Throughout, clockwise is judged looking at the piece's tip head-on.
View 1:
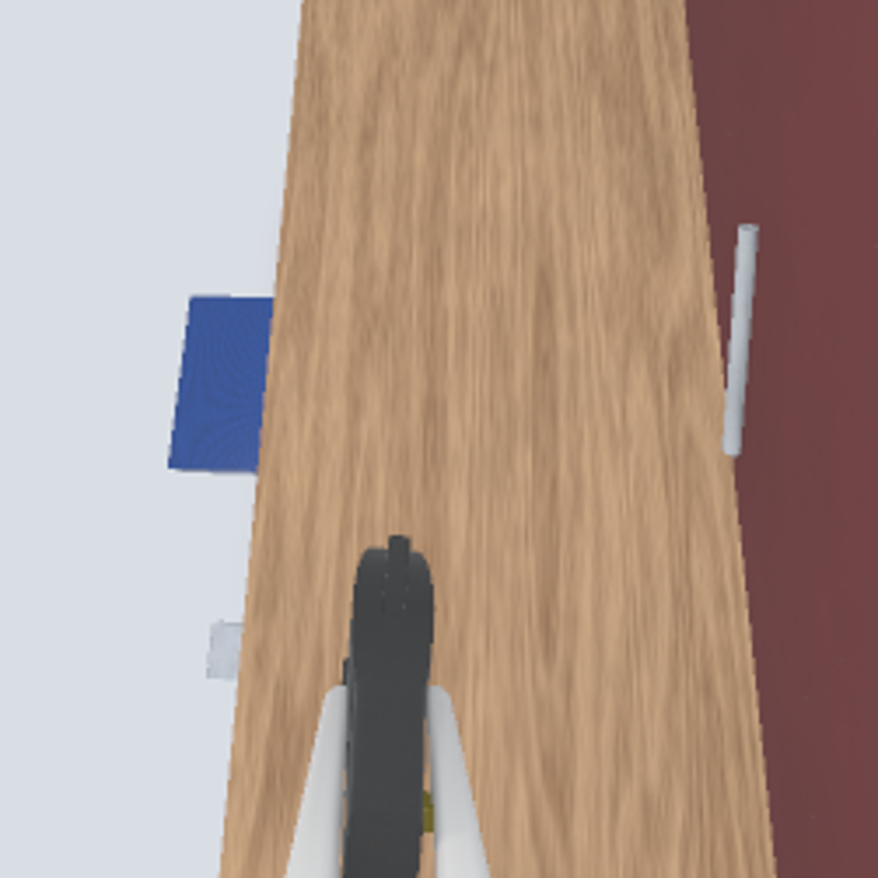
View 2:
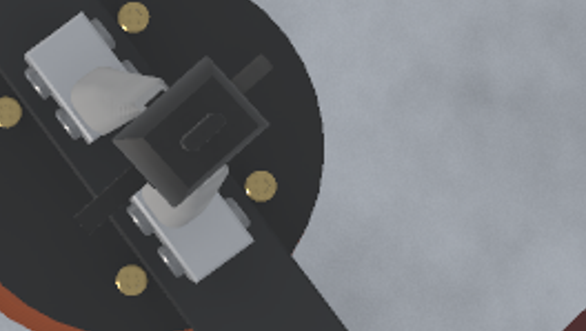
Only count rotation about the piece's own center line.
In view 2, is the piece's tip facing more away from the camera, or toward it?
Toward

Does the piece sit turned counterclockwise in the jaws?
Yes
